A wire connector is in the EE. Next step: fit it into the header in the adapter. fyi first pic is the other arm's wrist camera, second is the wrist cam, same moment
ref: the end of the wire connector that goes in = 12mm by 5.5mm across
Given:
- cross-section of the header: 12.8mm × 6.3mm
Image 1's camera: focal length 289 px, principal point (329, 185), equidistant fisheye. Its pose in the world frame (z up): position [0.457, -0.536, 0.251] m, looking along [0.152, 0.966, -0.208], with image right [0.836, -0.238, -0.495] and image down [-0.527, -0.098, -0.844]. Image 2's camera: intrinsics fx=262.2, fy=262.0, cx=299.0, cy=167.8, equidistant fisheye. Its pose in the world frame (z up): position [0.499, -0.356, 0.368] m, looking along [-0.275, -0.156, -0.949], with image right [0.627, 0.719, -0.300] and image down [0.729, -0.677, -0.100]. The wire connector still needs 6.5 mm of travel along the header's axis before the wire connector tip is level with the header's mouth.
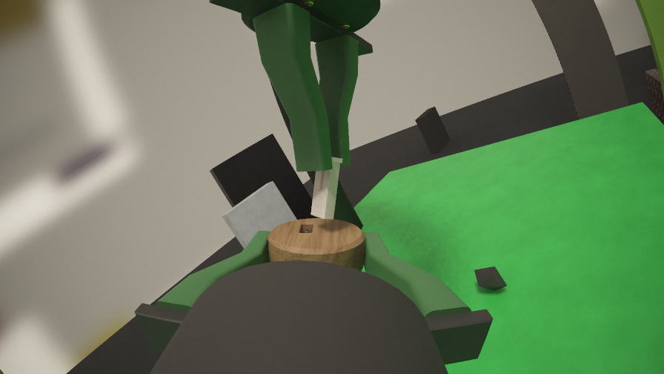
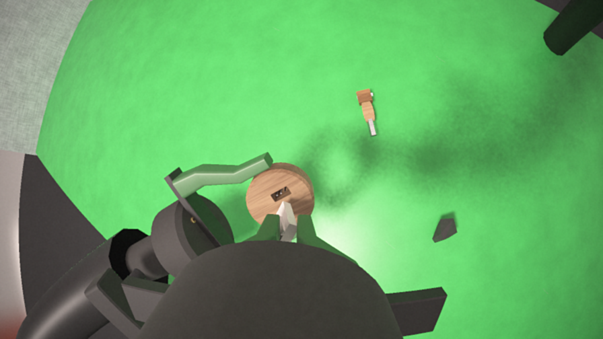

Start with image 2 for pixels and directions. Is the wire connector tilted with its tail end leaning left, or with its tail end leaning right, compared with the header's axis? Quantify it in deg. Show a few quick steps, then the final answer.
Tip at (282, 209)
20 mm back along its center line: (287, 227)
If it were straight, that would be at (280, 226)
The difference has a component of 6.7 px right
At about 1.77 px/mm, that's 6.7 / 1.77 = 3.8 mm
Its tail end leans asin(3.8 / 20) = 11° that way, so its tip points left
Answer: Right, 11 degrees
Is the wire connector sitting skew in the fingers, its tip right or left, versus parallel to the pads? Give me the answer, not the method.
Left
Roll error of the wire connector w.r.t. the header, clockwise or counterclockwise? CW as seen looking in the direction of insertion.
Counterclockwise
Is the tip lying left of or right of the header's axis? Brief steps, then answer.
Tip at (282, 209), header at (280, 194)
Gap along the axis ≈ 6.5 mm
Pushed straight in, it lands at (283, 205)
Its miss has a component of 4.3 px right
Scale that way ≈ 1.54 px/mm
Offset = 4.3 / 1.54 = 2.8 mm
Answer: Right
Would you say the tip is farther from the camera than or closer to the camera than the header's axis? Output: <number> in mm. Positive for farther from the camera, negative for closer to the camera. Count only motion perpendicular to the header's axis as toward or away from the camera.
7.5
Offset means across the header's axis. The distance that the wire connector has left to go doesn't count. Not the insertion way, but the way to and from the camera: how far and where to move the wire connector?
7.5 mm closer to the camera
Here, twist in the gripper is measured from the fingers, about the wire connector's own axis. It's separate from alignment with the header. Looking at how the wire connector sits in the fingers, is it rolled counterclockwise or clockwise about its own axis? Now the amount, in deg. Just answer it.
Clockwise, 26 degrees
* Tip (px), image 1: (321, 217)
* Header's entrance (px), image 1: (306, 228)
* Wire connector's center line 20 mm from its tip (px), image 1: (326, 174)
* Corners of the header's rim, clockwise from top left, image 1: (301, 224), (313, 224), (312, 233), (298, 232)
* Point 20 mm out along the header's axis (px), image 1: (305, 187)
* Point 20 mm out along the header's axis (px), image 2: (278, 208)
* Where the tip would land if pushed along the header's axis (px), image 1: (321, 230)
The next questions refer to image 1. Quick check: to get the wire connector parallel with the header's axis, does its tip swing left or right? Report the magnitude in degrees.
Right, 7 degrees
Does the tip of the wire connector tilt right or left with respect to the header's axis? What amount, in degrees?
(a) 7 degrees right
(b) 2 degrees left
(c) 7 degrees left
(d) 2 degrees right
c
